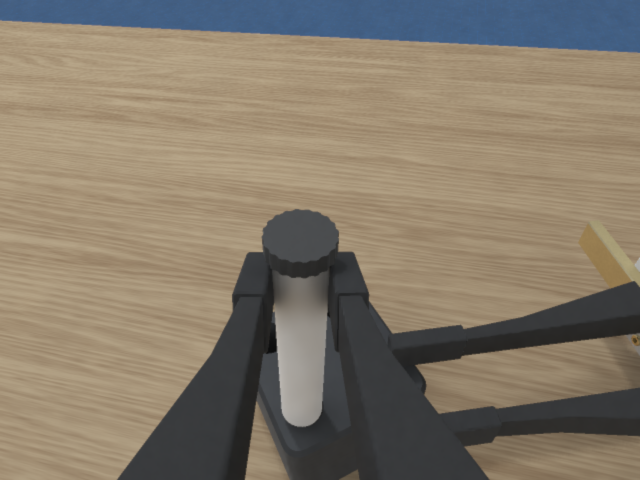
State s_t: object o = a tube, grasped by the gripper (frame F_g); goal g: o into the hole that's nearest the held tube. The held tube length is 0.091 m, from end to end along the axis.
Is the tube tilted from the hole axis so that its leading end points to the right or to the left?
left

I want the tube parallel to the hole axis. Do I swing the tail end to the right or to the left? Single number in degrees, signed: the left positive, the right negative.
4

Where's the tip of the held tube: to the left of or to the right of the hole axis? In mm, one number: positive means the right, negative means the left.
-1

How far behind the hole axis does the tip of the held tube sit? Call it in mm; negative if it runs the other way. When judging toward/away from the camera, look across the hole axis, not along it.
-2

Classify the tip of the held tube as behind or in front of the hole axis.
in front
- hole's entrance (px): [302, 406]
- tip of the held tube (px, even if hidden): [301, 408]
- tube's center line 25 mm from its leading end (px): [301, 373]
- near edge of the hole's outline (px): [306, 426]
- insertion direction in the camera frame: [0.05, 0.70, 0.71]
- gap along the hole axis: 3 mm
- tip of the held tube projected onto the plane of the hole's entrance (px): [302, 411]
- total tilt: 4 degrees
